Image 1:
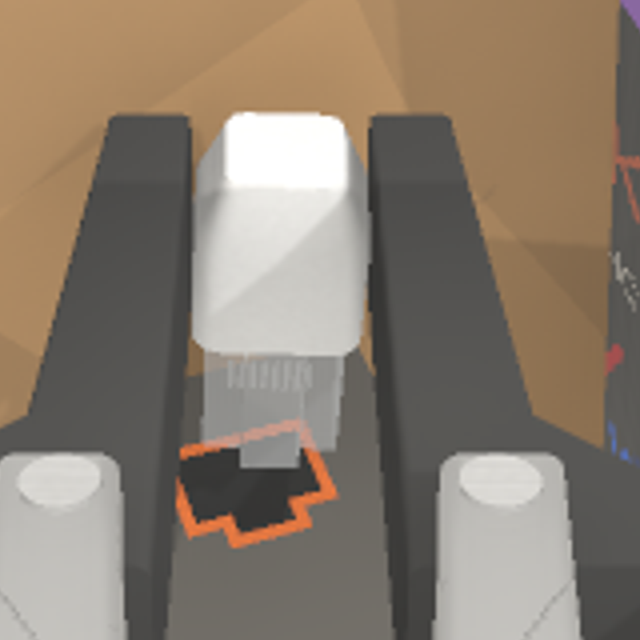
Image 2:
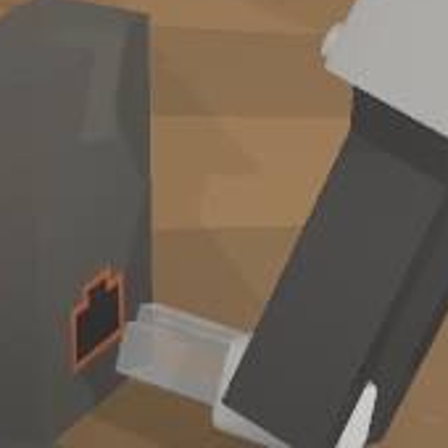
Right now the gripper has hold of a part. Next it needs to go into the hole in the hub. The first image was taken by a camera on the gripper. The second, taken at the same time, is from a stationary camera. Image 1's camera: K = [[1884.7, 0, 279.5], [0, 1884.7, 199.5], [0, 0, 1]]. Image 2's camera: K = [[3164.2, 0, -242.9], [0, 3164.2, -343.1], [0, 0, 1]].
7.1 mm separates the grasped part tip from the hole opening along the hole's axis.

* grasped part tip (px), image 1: (268, 420)
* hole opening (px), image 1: (247, 475)
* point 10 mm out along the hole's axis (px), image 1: (254, 410)
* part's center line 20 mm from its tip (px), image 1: (278, 260)
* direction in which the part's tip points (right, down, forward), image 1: [-0.04, 0.73, 0.68]
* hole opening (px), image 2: (97, 322)
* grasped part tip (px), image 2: (137, 343)
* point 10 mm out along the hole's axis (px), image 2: (163, 339)
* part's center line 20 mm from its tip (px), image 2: (272, 389)
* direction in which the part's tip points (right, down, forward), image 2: [-0.82, -0.19, 0.54]
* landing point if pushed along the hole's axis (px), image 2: (91, 331)
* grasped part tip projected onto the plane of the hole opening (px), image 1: (263, 466)
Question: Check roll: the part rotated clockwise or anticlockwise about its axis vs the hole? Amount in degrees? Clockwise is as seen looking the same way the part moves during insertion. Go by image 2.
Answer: 20° clockwise
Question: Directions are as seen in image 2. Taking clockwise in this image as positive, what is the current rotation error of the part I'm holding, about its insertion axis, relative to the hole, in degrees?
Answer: +20°
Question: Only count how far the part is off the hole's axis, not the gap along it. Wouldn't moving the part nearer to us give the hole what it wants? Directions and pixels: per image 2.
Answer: No
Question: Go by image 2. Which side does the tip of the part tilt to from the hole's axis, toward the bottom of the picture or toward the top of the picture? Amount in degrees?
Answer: 4° up
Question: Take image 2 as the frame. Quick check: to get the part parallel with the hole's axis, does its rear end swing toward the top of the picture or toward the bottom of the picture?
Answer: up
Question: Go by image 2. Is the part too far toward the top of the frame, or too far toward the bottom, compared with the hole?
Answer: Too far toward the bottom
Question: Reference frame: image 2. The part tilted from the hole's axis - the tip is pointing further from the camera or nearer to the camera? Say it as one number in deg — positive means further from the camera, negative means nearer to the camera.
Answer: -2
